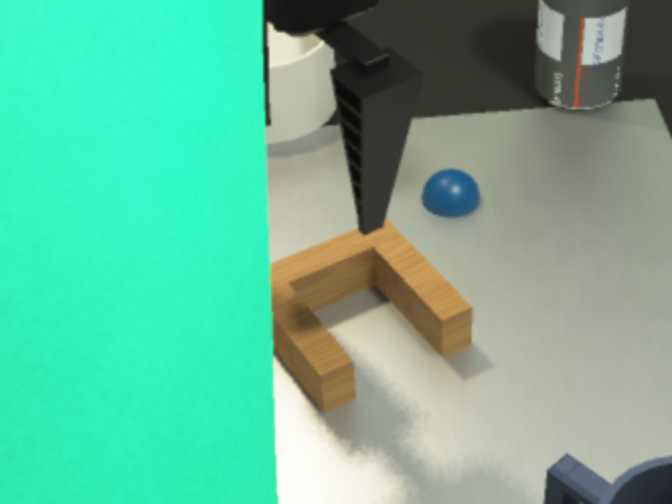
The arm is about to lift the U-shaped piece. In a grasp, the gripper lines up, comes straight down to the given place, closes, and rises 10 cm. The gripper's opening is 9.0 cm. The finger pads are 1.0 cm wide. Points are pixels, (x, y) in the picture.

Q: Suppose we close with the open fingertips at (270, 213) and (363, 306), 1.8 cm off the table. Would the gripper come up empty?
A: No.
